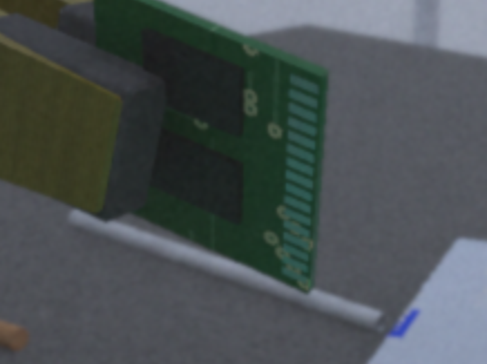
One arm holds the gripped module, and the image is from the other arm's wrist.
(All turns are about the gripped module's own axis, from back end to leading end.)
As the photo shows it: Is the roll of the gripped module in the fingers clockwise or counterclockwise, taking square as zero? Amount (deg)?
counterclockwise, 19 degrees
